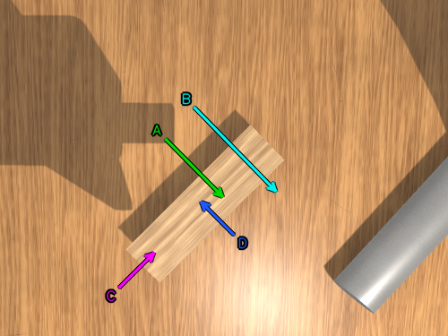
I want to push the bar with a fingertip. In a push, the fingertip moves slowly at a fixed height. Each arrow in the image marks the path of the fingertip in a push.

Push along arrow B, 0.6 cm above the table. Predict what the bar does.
It slides, and turns clockwise by about 40° (seen from above).
